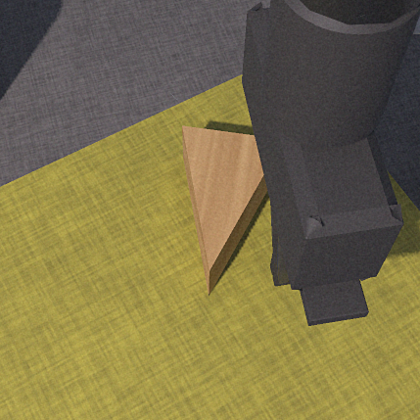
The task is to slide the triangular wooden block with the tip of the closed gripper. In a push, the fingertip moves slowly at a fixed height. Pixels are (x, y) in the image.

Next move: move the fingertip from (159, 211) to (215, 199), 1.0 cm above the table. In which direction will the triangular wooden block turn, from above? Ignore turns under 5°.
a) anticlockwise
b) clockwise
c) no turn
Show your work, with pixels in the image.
In the image, it goes mostly right.
The center of mass is at (224, 191). Projected to the push's height, it's at (224, 197).
The push's line passes through the center of mass.
Pushing right, through the center of mass, slides it with almost no turn.
Answer: c
